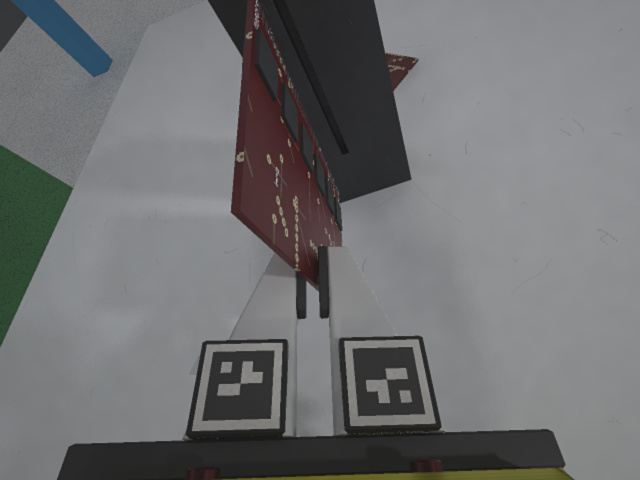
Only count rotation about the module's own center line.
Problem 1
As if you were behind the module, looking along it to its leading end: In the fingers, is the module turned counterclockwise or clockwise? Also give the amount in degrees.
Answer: 16° counterclockwise
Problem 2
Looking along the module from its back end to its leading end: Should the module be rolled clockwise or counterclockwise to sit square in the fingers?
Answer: clockwise
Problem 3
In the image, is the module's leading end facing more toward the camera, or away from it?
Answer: away
